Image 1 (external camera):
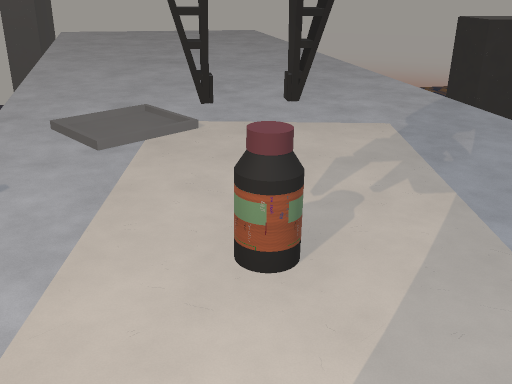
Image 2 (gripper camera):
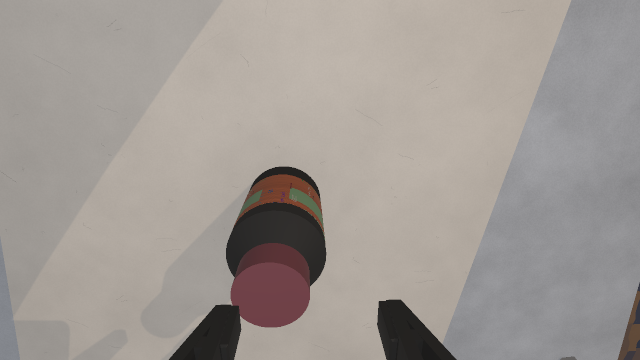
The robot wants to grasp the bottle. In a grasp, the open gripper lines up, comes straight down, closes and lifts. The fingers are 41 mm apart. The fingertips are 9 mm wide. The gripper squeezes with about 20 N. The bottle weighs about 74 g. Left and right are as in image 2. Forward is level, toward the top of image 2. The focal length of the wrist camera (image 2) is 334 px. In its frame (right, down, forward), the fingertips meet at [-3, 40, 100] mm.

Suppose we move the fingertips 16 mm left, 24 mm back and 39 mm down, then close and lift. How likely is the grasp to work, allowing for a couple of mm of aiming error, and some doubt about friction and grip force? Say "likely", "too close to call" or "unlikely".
unlikely

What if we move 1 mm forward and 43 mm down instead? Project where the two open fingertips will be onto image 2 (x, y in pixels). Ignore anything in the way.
[259, 240] and [356, 237]
